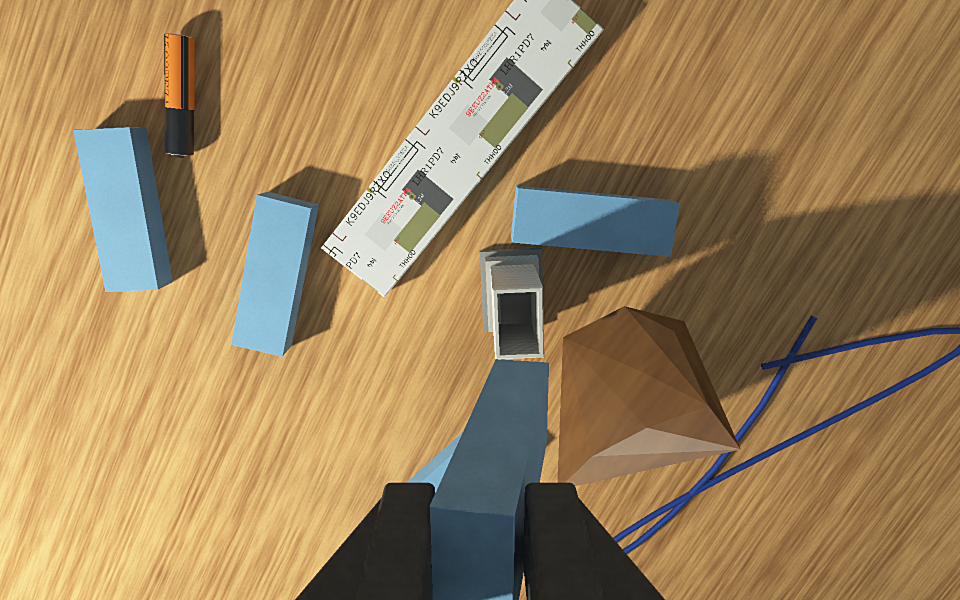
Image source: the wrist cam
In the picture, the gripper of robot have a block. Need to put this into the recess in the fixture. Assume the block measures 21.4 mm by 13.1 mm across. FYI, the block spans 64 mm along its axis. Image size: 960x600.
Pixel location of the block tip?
(521, 400)
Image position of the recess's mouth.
(518, 324)
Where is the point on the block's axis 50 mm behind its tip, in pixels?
(486, 519)
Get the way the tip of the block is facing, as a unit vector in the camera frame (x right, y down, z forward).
[0.18, -0.27, 0.95]
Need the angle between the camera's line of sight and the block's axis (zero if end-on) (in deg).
25°
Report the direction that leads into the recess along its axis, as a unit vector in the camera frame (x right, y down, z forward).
[0.00, -0.25, 0.97]
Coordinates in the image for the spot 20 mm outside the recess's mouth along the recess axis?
(522, 342)
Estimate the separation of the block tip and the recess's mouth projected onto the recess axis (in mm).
65.8 mm
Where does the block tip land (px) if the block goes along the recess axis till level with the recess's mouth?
(509, 324)
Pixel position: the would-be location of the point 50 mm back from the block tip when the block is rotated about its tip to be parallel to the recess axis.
(539, 517)
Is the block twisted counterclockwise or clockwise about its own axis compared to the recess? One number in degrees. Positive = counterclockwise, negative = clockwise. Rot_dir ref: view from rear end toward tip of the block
-3
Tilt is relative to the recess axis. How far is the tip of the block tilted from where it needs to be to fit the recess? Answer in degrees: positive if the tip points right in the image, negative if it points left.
+10°
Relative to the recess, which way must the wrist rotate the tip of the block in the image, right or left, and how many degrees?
Left, 10 degrees
